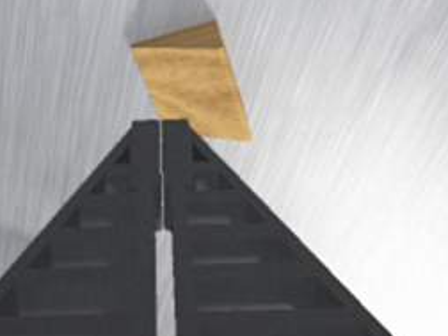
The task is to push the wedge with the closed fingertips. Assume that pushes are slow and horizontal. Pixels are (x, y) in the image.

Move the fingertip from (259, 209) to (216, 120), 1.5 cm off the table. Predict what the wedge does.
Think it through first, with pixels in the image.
In the image, it goes mostly up.
The center of mass is at (201, 84). Projected to the push's height, it's at (203, 95).
The push's line passes through the center of mass.
Pushing up, through the center of mass, slides it with almost no turn.
Answer: It slides along with almost no turn.
